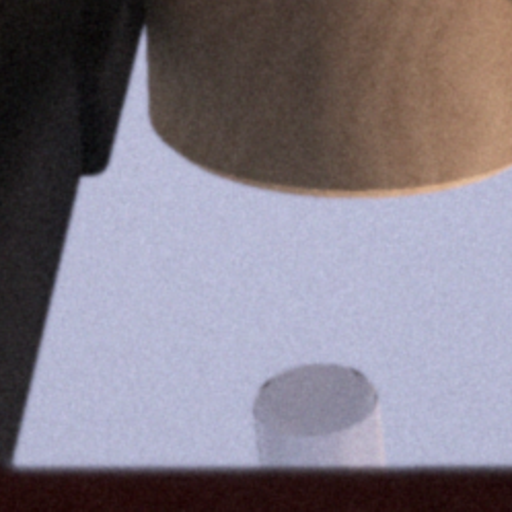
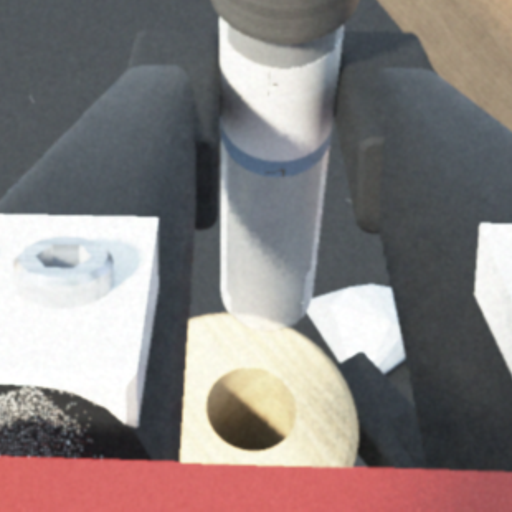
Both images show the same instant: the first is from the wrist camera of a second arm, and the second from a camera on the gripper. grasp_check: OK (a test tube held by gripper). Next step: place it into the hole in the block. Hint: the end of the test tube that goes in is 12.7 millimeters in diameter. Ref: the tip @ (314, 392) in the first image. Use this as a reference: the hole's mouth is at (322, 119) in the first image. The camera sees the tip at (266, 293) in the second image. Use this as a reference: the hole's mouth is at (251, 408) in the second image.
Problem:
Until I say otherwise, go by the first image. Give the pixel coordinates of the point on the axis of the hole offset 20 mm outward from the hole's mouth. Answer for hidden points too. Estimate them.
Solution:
(324, 310)

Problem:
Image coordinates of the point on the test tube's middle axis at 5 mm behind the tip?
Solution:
(319, 437)

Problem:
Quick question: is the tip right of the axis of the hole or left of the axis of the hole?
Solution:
Left

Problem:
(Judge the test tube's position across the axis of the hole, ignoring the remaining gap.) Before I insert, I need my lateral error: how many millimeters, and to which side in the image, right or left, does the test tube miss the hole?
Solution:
1.1 mm, left

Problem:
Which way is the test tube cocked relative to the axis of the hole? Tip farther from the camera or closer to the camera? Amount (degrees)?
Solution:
Farther, 2.3 degrees

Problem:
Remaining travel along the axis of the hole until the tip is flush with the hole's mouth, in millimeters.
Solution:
29.7 mm

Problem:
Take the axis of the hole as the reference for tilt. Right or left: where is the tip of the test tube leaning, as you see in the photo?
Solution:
left

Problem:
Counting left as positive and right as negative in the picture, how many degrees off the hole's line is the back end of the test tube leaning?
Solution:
-5.4°

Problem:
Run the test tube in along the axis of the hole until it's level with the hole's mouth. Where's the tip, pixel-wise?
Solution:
(311, 114)

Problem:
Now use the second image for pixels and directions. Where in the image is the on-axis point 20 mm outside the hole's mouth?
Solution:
(260, 340)

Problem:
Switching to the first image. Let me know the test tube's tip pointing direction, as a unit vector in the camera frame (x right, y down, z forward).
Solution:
[-0.11, -0.98, -0.19]

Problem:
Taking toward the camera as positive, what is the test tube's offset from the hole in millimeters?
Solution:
-1.2 mm

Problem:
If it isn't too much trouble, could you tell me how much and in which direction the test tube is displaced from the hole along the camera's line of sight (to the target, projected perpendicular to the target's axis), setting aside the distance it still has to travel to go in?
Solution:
1.2 mm away from the camera

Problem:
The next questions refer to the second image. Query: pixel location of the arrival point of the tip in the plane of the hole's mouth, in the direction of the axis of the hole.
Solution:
(252, 399)

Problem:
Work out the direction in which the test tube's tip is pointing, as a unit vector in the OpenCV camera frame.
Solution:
[0.04, 0.66, 0.75]
